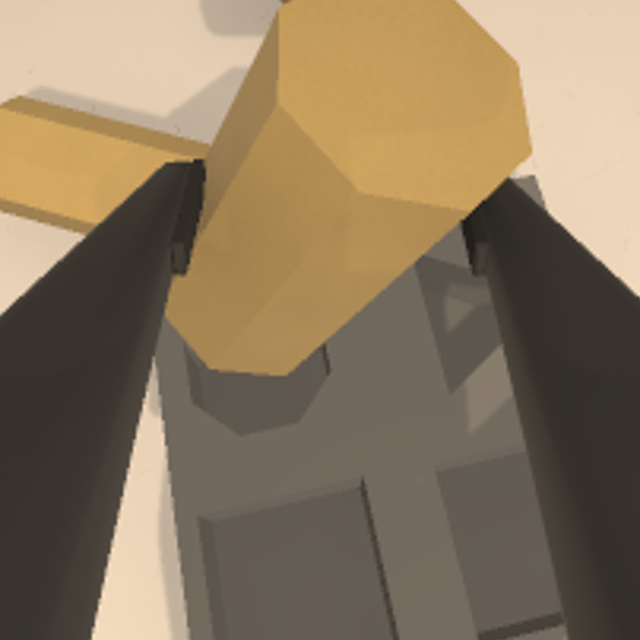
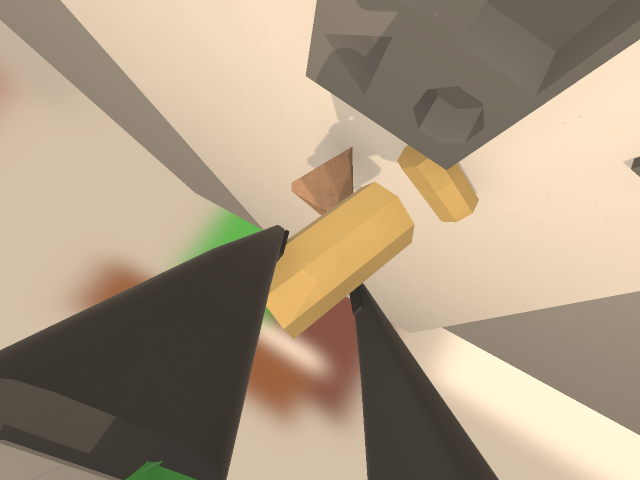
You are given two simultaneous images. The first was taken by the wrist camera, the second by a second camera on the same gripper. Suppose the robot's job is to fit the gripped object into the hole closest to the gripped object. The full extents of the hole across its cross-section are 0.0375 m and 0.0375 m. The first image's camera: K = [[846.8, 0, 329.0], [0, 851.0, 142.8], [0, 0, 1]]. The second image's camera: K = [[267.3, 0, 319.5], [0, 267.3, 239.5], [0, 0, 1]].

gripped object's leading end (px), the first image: (251, 283)
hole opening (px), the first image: (256, 357)
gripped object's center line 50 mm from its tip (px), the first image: (347, 159)
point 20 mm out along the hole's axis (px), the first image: (250, 339)
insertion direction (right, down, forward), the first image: [0.00, 0.45, 0.89]
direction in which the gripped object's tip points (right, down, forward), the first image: [-0.35, 0.49, 0.79]
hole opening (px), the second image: (447, 117)
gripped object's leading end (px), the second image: (385, 214)
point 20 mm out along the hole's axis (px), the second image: (432, 144)
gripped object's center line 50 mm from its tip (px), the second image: (305, 275)
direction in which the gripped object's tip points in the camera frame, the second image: [0.78, -0.58, 0.23]
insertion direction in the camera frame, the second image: [0.51, -0.83, 0.23]
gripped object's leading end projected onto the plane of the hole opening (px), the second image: (444, 110)
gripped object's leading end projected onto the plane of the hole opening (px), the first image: (273, 364)
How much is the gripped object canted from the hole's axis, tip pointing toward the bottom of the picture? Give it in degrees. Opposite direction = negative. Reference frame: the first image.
4.9
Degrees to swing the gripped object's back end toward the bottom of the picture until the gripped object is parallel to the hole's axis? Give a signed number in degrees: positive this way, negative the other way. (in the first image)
4.9
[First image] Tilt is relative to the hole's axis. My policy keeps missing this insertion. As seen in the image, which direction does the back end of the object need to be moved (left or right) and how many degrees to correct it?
Left, 20.8 degrees
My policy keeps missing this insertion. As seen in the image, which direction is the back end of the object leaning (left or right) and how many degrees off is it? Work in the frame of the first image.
Right, 20.8 degrees
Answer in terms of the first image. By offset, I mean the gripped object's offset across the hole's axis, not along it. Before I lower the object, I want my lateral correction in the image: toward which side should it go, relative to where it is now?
The left.
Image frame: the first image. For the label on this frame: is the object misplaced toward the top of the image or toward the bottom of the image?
Bottom
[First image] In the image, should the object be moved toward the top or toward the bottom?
Top
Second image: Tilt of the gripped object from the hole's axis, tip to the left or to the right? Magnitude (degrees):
right, 20.9°
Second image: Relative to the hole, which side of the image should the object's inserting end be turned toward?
Left
